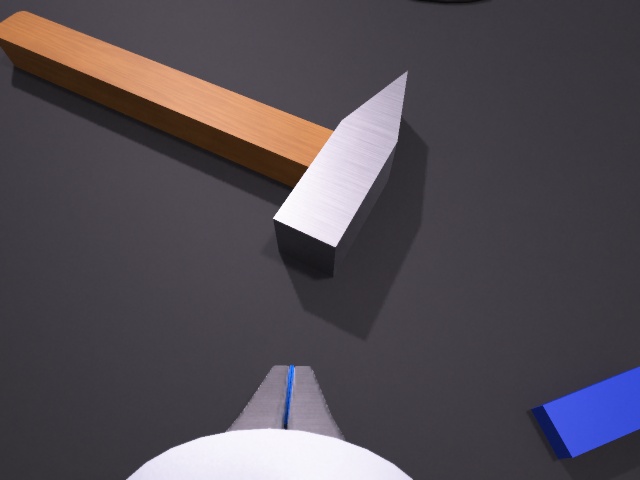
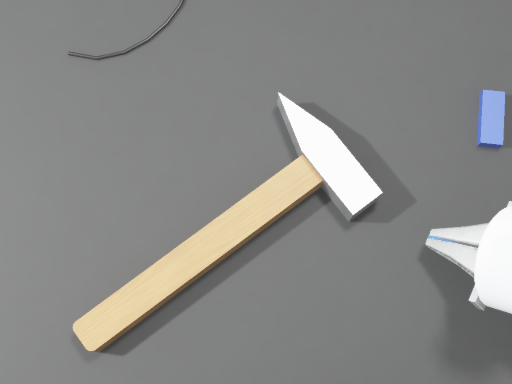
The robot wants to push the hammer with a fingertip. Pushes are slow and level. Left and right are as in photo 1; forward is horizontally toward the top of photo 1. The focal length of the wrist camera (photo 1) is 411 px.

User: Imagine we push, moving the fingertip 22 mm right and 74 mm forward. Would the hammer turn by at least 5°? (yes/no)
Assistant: yes

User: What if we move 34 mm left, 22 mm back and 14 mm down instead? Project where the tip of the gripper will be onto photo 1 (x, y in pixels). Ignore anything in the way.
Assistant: (205, 437)

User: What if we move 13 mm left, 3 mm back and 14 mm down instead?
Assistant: (262, 386)

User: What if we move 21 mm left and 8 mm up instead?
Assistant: (234, 367)

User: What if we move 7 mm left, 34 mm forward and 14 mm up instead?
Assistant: (276, 277)

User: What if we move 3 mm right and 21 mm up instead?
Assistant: (298, 358)

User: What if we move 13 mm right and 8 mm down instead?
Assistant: (326, 376)
